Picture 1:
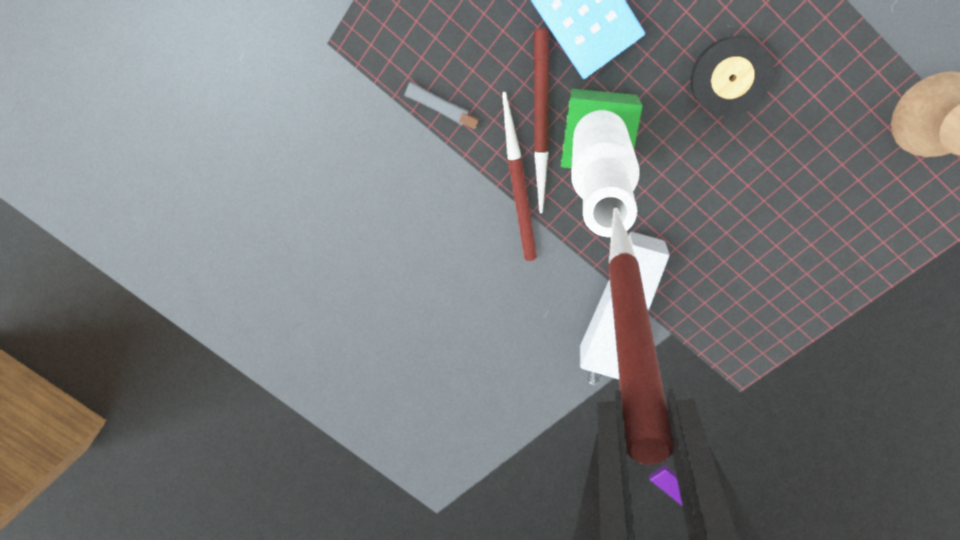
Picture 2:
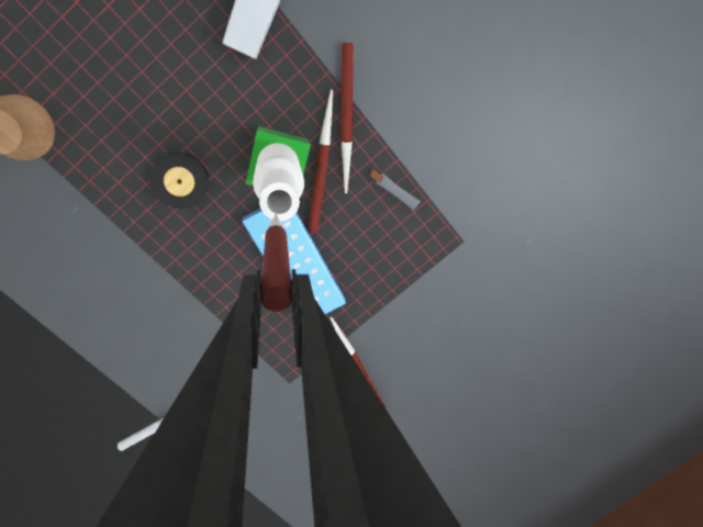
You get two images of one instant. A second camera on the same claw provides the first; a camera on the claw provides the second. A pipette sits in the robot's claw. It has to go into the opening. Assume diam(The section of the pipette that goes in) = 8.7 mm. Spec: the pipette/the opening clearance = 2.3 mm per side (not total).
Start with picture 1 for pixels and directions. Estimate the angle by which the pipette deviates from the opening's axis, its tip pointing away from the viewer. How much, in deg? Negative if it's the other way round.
-3

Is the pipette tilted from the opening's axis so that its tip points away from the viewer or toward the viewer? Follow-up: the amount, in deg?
3° toward

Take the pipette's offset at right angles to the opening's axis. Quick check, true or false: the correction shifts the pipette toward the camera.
False

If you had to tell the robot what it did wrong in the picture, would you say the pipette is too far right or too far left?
I'd say it's too far right.

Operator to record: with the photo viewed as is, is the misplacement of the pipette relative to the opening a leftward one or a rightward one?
Rightward
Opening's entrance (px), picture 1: [609, 212]
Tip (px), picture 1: [615, 210]
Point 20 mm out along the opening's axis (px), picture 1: [612, 232]
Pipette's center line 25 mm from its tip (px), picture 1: [620, 239]
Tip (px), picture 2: [275, 215]
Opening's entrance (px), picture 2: [279, 202]
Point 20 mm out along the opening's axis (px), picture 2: [279, 211]
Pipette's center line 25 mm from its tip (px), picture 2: [275, 226]
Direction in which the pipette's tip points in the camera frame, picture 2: [-0.13, -0.27, 0.95]
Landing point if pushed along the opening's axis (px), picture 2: [275, 210]
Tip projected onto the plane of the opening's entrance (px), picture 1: [614, 201]

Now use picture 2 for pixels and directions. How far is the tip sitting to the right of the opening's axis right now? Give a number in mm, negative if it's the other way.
-2.1
